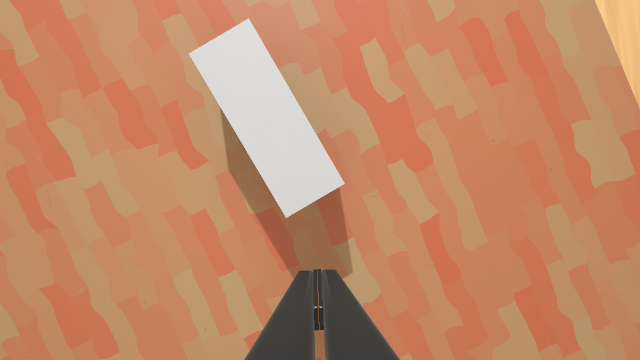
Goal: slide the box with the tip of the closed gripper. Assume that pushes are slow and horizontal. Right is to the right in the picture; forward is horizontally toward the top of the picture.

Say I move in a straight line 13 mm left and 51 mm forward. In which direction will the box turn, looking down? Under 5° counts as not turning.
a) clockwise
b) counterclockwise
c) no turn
c

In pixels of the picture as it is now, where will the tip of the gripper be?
(286, 164)

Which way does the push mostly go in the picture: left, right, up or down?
up

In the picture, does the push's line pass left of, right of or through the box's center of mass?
Through it
